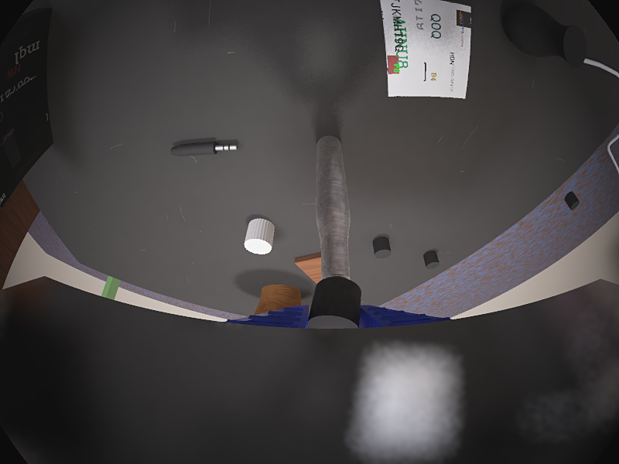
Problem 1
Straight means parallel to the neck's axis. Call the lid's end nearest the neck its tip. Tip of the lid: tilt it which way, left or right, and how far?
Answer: 8° to the left
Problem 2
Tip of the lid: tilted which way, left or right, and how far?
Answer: 8° to the right
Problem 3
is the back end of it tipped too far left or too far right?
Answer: left
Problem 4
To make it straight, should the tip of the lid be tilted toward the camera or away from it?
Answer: The tip should be tilted 15° toward the camera.
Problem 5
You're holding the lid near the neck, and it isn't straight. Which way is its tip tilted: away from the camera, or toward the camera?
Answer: away
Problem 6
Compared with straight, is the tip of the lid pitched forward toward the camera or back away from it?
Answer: The tip is pitched back away from the camera.
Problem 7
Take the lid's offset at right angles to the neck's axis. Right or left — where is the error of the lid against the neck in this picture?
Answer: Right
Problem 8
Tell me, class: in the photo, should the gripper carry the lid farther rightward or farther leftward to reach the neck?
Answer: It should carry it farther leftward.
